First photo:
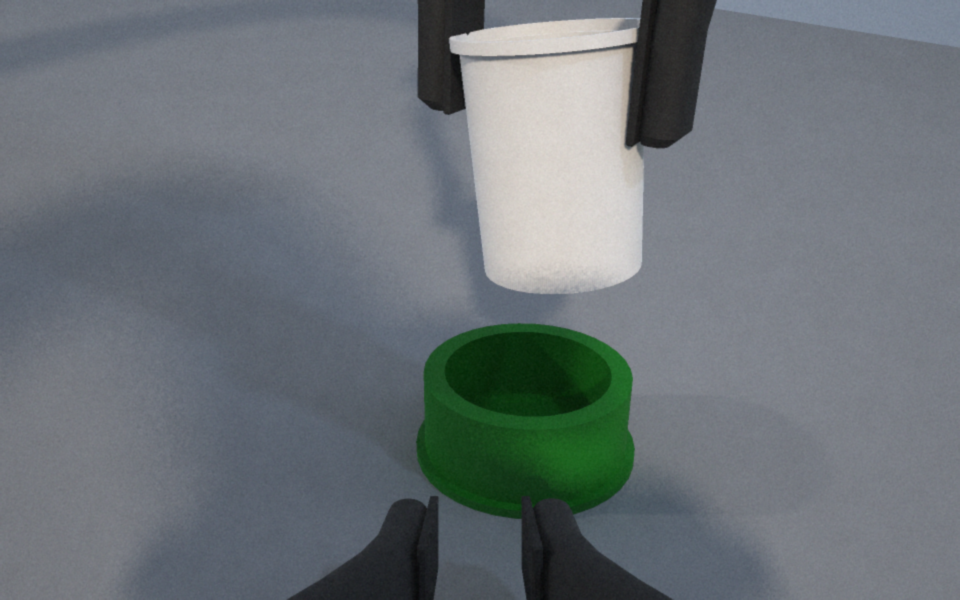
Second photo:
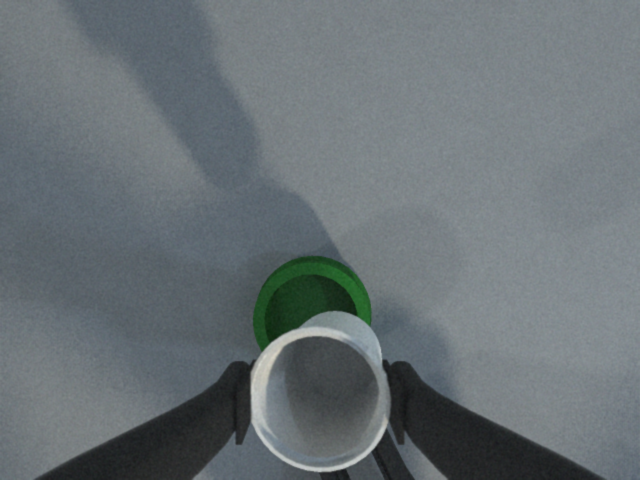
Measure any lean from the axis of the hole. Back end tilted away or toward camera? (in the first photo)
away
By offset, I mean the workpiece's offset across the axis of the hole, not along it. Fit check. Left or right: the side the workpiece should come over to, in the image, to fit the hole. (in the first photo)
Left
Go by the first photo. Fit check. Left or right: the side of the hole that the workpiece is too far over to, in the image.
Right
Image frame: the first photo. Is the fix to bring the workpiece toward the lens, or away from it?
Away from the lens, 10 mm.
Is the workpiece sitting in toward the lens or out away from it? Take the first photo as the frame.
in
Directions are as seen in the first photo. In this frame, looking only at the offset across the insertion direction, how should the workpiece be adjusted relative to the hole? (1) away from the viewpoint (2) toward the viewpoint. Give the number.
1
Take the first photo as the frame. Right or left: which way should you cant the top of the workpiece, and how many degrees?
Right, 6 degrees
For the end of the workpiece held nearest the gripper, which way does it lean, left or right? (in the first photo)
left
